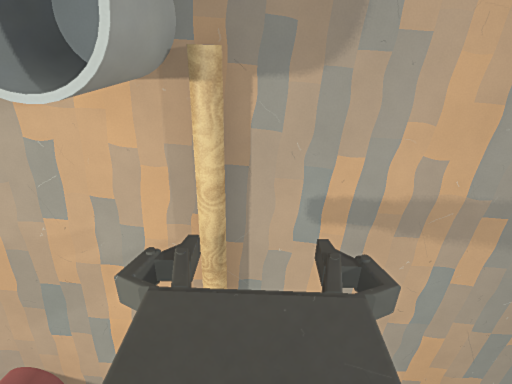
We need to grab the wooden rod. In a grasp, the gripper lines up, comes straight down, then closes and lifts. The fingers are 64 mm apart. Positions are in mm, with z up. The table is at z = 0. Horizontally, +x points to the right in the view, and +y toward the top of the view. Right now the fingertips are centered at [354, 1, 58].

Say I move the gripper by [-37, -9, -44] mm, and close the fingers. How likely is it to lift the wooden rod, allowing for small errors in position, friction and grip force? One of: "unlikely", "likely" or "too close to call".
too close to call
